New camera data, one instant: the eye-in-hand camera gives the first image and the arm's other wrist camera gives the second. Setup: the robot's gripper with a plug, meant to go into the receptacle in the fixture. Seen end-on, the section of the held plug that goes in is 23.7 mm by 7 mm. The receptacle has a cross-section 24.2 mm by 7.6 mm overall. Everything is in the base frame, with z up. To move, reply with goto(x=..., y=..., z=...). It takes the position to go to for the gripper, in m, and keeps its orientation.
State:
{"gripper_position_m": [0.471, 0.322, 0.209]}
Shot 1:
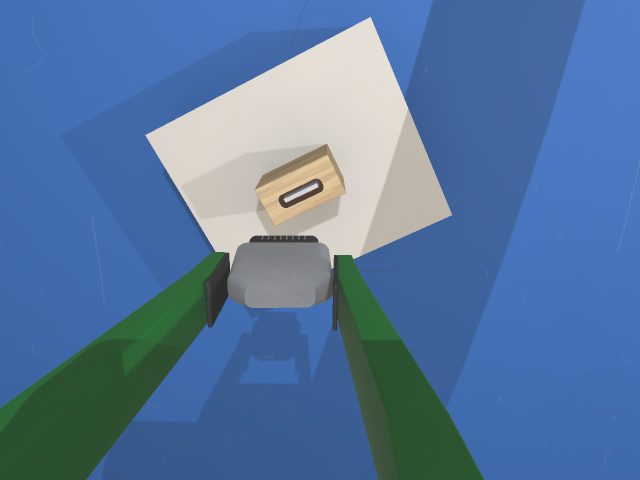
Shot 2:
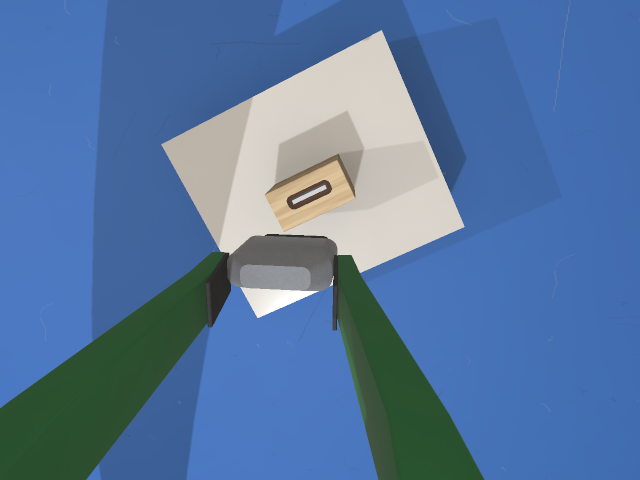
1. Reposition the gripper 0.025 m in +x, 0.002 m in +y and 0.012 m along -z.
goto(x=0.496, y=0.324, z=0.197)
